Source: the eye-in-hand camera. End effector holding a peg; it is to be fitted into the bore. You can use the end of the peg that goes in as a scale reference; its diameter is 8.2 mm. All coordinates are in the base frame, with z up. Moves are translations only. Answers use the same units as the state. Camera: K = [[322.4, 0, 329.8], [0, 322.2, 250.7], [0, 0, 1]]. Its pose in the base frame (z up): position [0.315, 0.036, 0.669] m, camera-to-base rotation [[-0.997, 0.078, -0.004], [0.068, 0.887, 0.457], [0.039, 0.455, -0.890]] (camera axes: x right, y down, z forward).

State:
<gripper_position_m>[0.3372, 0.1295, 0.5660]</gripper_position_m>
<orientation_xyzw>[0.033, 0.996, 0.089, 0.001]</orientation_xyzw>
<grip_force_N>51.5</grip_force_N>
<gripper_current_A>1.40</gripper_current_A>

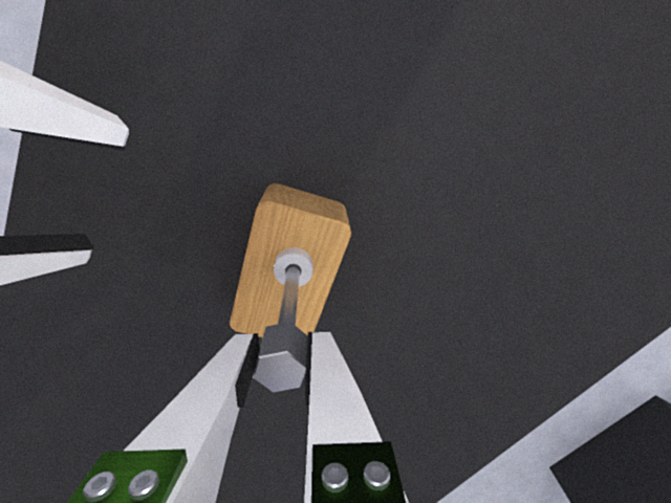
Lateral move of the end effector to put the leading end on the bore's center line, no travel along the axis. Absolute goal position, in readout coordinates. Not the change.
[0.3370, 0.1281, 0.5660]
